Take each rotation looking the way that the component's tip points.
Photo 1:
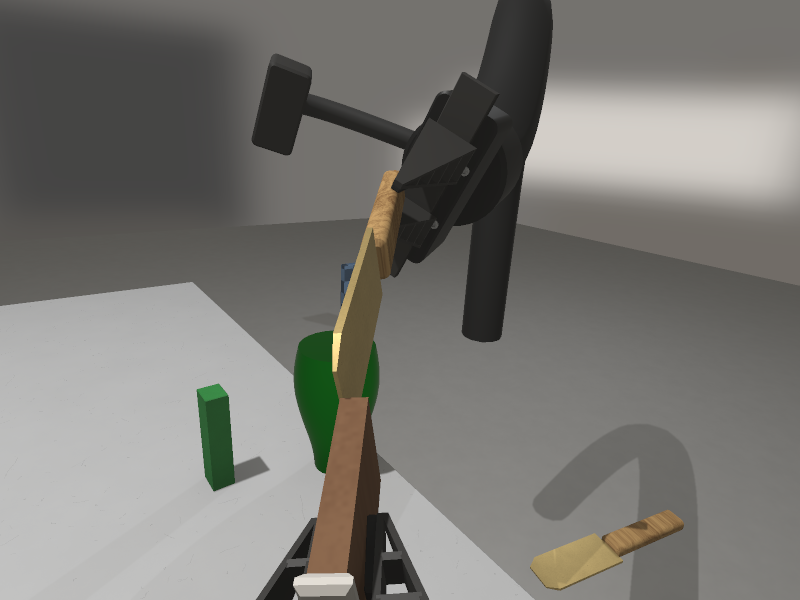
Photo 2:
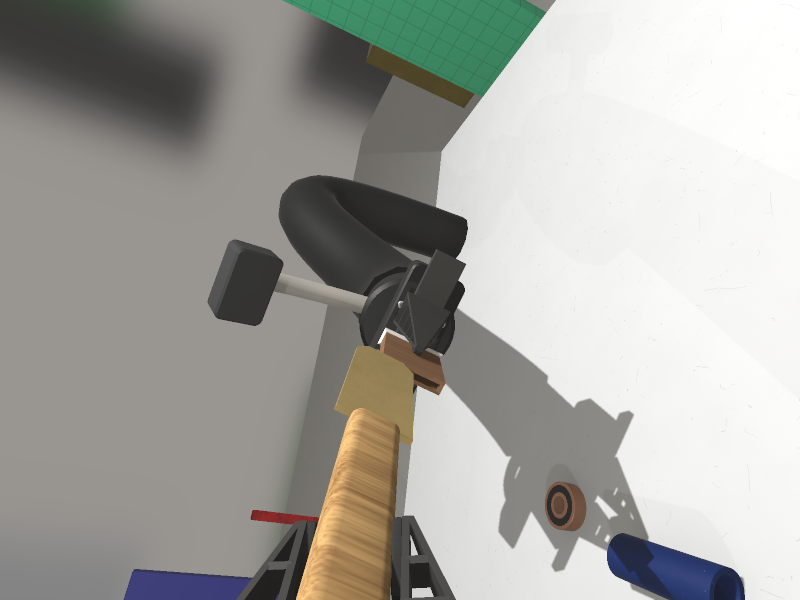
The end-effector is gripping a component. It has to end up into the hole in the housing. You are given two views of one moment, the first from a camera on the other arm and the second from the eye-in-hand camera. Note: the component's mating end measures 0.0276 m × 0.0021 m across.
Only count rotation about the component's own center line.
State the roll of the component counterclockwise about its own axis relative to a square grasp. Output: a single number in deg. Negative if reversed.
-31.1
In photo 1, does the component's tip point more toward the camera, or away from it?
toward
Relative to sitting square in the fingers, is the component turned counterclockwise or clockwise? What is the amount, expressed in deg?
31.1° clockwise
